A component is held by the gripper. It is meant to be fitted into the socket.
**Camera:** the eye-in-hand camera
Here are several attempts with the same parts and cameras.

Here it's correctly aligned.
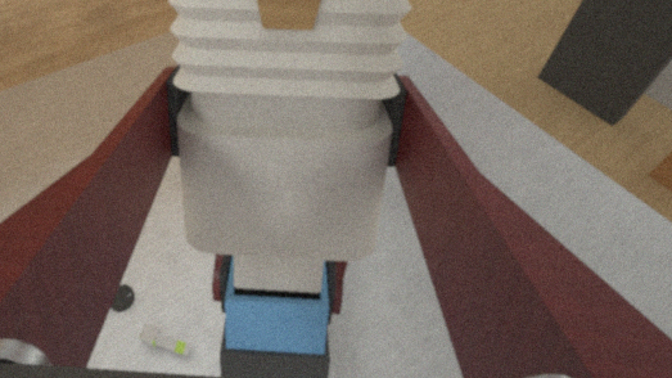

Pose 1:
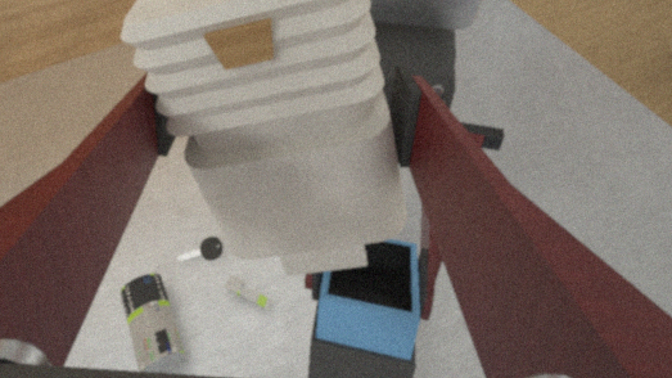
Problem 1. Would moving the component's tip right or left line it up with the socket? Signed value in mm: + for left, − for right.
-14.0

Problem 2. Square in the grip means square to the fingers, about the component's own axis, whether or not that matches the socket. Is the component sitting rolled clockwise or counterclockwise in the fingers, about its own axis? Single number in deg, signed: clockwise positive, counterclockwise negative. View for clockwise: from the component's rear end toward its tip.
-1

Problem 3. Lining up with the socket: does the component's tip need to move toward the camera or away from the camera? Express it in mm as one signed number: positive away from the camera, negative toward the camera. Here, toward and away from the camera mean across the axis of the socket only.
-1.3

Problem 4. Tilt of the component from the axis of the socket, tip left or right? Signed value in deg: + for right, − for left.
14
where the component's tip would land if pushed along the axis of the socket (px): [323, 255]

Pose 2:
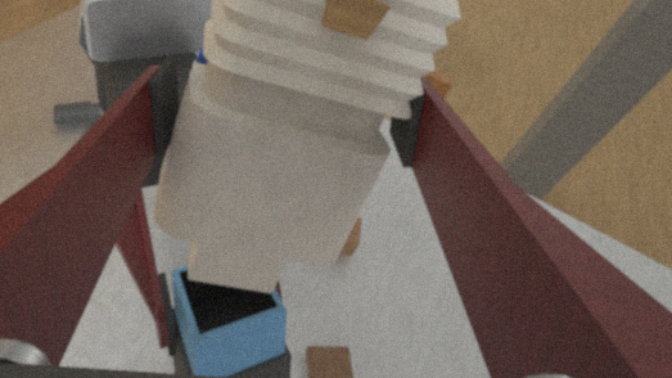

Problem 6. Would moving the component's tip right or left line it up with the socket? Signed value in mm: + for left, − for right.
0.8

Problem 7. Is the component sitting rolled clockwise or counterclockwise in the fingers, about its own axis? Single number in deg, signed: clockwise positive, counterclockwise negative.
-10

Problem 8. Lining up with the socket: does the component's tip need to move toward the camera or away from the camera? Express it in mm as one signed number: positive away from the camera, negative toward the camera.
2.7

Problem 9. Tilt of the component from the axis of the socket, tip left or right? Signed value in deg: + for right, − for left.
-18
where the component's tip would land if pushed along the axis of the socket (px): [229, 296]

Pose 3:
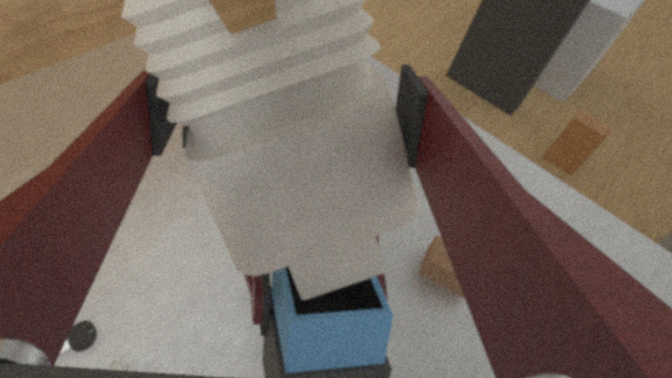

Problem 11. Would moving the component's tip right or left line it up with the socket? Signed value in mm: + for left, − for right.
0.8

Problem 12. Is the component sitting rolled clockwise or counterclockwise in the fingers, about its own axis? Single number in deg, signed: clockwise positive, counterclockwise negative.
-9

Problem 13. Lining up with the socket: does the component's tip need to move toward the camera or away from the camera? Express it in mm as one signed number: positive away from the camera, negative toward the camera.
-2.3

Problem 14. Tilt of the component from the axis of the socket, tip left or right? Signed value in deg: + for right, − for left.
20
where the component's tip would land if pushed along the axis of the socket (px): [332, 271]

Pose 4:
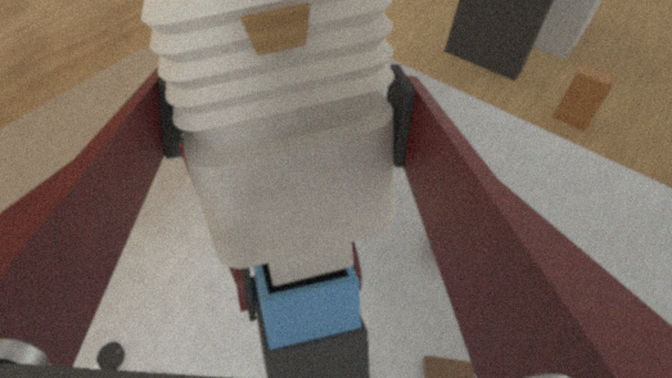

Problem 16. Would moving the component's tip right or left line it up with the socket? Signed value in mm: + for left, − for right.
1.7

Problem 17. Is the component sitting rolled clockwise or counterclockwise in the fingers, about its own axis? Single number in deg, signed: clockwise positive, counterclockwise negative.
-13

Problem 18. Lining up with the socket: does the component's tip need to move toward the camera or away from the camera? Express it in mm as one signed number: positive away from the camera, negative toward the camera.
-0.5

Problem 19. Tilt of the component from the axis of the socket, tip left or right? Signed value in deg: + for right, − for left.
3
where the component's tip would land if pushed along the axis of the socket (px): [305, 254]

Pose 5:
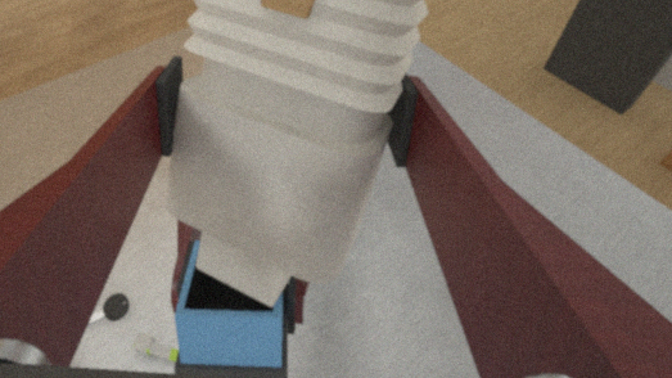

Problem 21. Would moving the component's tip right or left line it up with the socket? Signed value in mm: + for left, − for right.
5.1

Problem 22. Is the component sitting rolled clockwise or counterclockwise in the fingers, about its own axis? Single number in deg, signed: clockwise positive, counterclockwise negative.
21

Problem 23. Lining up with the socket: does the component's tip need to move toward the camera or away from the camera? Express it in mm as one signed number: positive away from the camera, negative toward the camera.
-0.4

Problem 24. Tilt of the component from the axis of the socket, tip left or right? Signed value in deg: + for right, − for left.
-13
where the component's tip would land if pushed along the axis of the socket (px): [252, 272]

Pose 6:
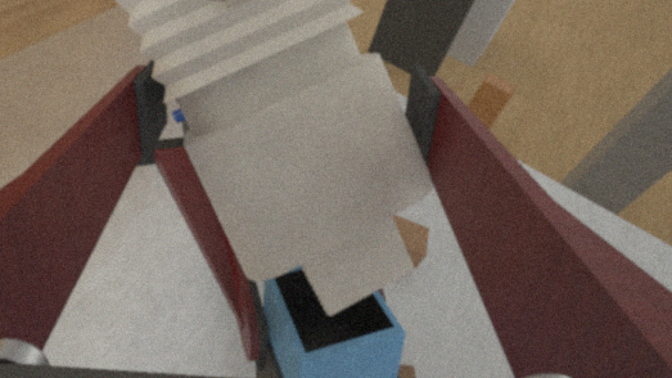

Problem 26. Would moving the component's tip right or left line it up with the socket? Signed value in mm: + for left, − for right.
5.2

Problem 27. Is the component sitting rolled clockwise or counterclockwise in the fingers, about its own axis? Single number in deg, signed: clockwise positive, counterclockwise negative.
-13

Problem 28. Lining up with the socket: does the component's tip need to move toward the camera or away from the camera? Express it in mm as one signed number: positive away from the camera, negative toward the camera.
-2.9

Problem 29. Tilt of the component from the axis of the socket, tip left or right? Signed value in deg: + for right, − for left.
29
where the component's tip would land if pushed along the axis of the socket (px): [352, 295]
